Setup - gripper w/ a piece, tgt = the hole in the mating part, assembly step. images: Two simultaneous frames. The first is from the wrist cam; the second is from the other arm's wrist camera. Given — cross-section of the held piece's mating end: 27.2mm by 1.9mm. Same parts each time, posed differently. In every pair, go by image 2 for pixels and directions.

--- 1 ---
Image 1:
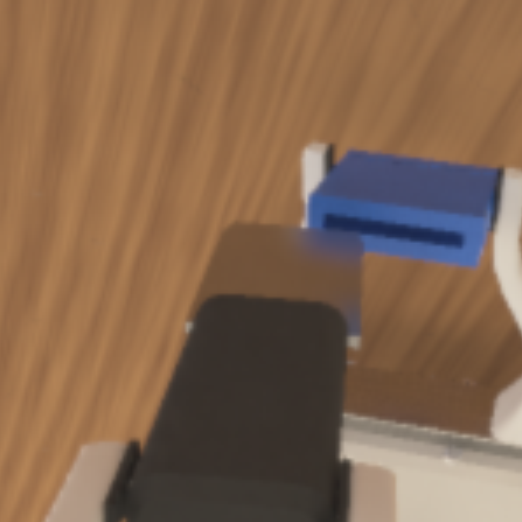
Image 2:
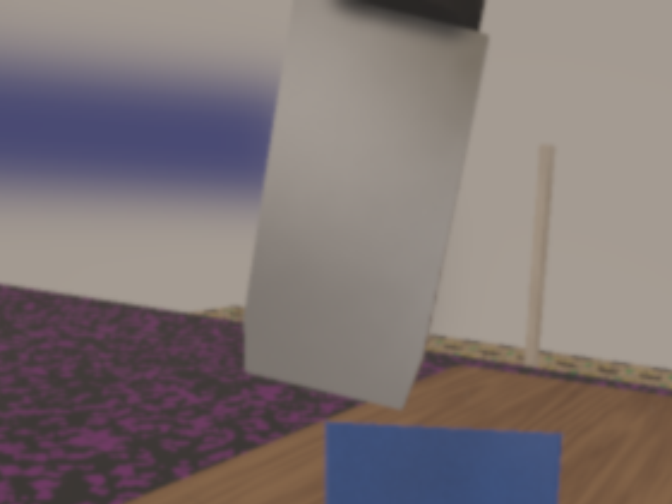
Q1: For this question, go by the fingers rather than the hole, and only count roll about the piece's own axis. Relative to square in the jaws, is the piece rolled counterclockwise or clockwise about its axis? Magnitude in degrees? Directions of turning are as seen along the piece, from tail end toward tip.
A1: 0 deg
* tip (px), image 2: (324, 391)
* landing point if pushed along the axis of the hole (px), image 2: (324, 422)

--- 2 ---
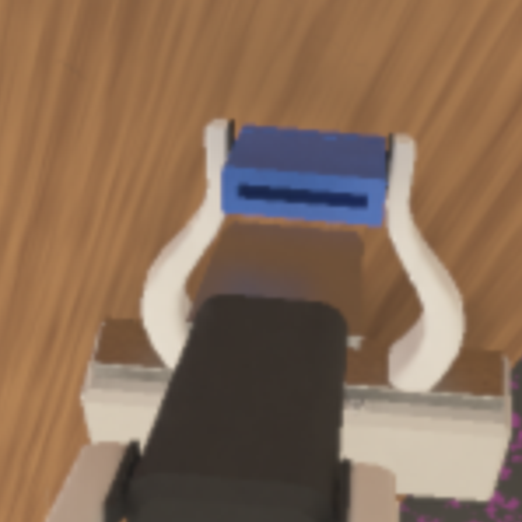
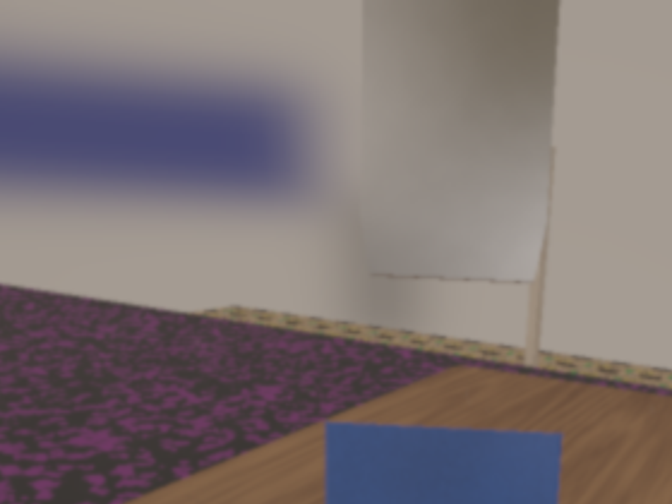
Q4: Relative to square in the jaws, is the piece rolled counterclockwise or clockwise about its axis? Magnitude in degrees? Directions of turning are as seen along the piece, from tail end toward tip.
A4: 0 deg
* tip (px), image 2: (451, 278)
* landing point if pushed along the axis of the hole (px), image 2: (446, 428)
